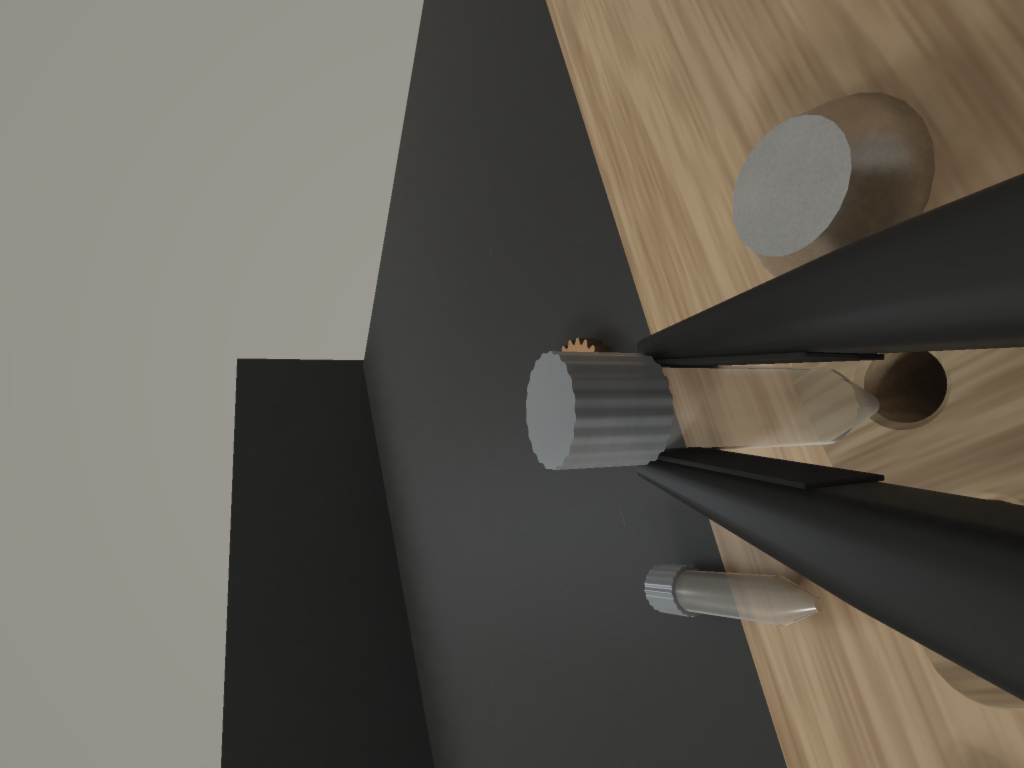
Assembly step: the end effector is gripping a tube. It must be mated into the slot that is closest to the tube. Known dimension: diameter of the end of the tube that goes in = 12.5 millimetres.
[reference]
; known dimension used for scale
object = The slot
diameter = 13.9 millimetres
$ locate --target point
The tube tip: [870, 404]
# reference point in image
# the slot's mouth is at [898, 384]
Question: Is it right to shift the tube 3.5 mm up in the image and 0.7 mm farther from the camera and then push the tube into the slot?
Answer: Not yet. Tilt the tube's back end 4° closer to the camera, pivoting on its tip. Then make that move, and push it straight in.
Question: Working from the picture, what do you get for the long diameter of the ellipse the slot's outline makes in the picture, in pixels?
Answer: 83 px
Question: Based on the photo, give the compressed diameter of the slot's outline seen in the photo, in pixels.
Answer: 78 px
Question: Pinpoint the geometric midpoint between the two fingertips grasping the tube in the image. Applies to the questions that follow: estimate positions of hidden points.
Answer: [666, 407]
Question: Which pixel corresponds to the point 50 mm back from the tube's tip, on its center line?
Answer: [613, 409]
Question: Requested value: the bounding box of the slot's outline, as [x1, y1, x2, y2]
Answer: [860, 345, 942, 423]
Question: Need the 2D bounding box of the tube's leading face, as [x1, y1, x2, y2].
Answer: [861, 395, 879, 414]
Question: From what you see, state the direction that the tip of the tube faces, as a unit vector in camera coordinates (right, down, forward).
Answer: [0.94, 0.00, 0.34]
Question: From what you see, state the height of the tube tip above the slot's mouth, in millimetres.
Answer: 9.0 mm
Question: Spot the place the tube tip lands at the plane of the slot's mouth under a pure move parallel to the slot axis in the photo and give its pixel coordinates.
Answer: [903, 403]
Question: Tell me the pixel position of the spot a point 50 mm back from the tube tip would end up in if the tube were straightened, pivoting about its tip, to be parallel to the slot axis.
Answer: [627, 411]
